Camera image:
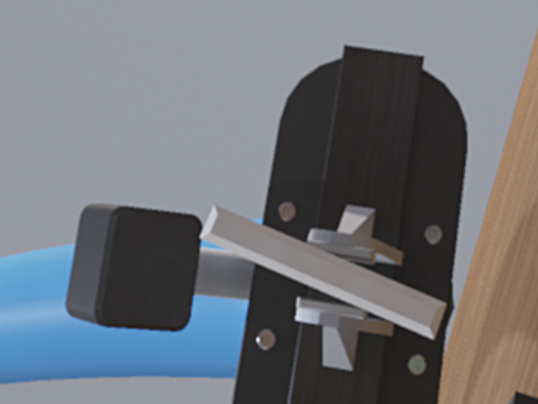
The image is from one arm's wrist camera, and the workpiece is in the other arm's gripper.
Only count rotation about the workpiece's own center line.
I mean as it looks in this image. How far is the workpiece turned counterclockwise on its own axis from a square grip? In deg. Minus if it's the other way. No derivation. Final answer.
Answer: -13

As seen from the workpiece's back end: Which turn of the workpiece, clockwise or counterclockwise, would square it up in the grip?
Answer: clockwise

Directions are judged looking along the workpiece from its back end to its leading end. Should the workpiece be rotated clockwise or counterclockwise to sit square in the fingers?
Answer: clockwise
